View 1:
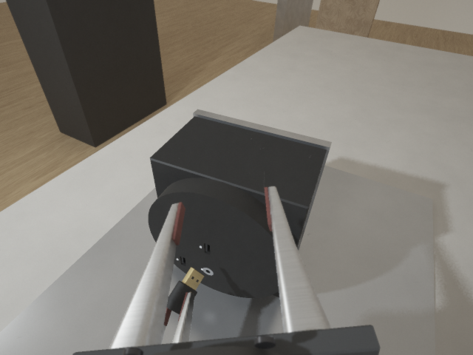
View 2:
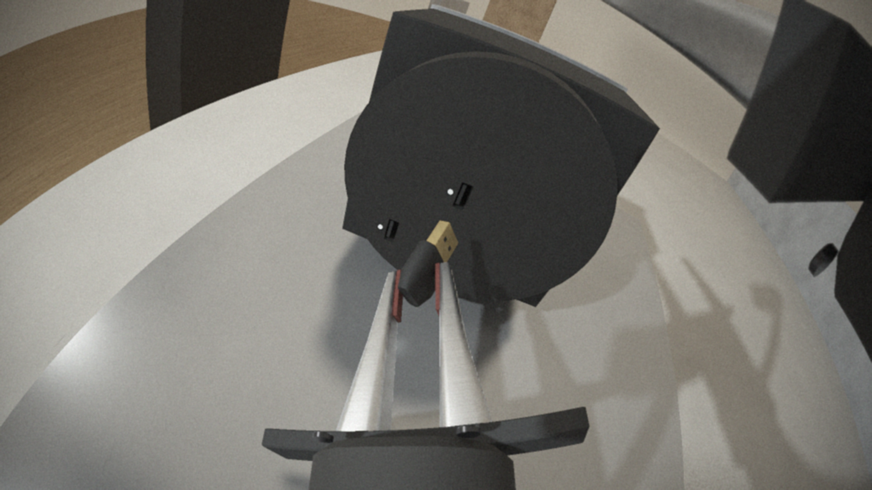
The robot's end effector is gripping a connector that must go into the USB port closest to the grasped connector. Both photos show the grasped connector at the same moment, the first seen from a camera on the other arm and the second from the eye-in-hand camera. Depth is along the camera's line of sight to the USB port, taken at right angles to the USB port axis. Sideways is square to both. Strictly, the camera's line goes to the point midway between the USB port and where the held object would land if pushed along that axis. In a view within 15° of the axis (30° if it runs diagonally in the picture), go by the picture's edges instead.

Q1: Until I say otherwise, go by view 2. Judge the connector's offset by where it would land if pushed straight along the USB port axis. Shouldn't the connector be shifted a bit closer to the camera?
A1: Yes
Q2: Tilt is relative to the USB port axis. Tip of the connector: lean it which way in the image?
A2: Left
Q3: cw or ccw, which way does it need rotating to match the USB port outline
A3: cw
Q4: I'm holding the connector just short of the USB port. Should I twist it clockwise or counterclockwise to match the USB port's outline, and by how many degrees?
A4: Clockwise, 32 degrees.
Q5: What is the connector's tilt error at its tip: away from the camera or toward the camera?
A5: The tip is off by 22° toward the camera.
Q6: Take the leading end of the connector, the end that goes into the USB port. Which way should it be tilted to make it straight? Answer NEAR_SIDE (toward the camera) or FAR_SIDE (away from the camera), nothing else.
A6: FAR_SIDE
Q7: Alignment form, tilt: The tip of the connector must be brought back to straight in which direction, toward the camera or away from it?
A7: The tip must be brought back 22° away from the camera.
